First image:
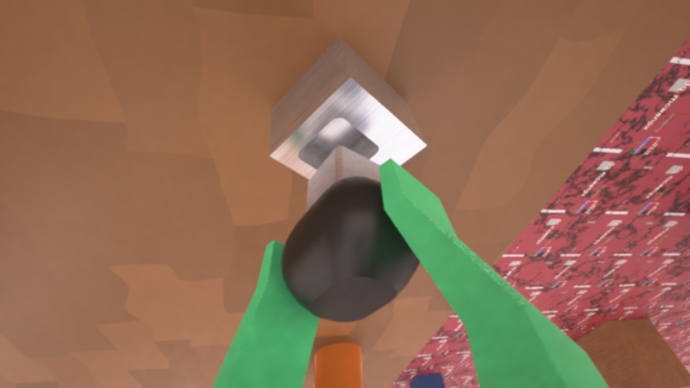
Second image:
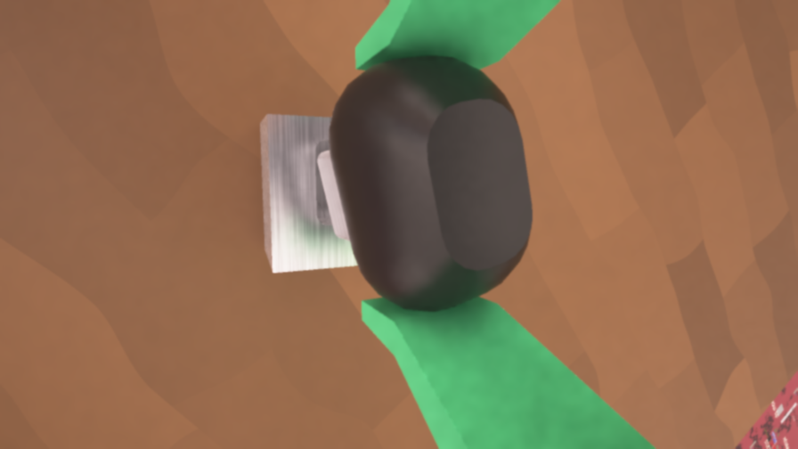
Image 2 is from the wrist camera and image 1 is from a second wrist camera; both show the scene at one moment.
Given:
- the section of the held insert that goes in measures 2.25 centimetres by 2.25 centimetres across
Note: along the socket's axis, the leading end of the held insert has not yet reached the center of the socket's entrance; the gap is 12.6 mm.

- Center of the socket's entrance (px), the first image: (339, 152)
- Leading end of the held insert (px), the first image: (347, 175)
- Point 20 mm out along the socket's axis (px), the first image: (345, 188)
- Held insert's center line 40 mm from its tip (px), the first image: (350, 269)
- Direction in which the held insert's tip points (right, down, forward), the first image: [-0.02, -0.72, 0.69]
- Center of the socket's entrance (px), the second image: (357, 182)
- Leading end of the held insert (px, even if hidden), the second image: (364, 187)
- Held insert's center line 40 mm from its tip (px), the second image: (448, 186)
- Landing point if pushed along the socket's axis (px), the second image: (352, 184)
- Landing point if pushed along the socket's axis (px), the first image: (343, 153)
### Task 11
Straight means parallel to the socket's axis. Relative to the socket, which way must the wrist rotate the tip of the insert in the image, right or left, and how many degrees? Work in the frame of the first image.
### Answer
Left, 6 degrees
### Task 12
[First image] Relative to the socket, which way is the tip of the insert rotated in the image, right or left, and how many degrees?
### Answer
Right, 6 degrees
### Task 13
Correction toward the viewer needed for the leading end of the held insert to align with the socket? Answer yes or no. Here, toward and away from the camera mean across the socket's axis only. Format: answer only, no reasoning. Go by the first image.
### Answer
Yes
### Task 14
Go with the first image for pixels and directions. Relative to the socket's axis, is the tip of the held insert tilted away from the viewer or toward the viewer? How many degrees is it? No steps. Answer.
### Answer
Away, 1 degree
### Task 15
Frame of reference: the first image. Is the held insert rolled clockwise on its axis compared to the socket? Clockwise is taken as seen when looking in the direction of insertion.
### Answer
No
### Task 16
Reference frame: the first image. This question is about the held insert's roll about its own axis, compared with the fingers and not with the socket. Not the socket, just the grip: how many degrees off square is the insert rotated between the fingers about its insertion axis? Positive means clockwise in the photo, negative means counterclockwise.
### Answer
-12°
